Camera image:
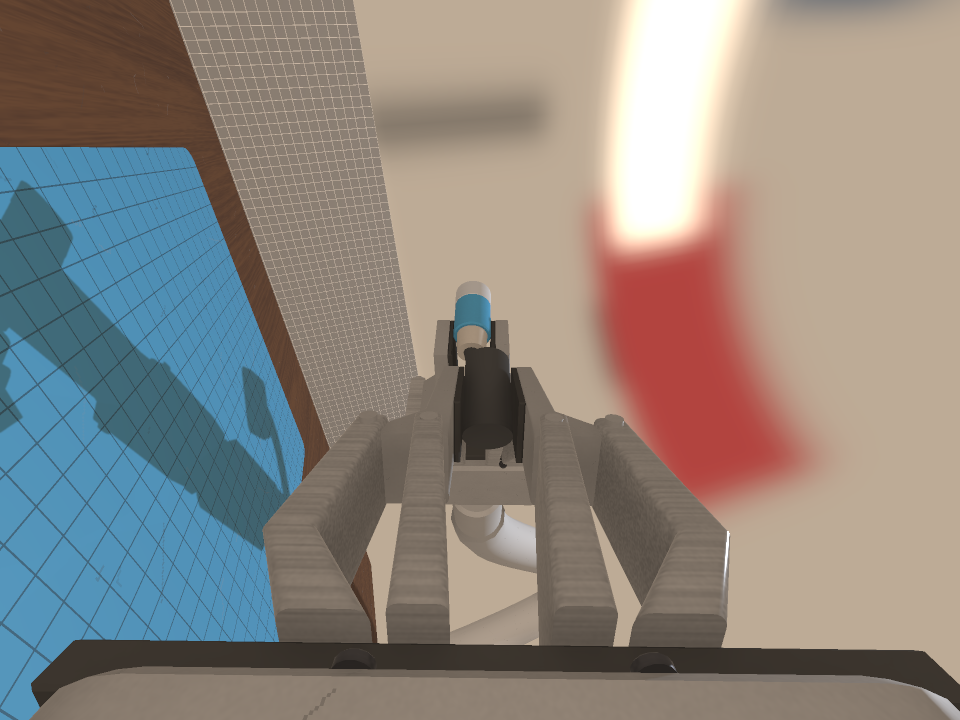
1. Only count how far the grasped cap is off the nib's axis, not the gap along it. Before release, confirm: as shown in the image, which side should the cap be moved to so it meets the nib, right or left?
Left
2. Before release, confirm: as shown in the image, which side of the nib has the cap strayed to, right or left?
Right
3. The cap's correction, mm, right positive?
-6.3 mm
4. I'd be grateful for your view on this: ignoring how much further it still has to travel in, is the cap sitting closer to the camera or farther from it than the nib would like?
closer
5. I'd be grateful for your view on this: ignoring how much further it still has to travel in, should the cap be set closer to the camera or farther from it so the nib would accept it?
farther
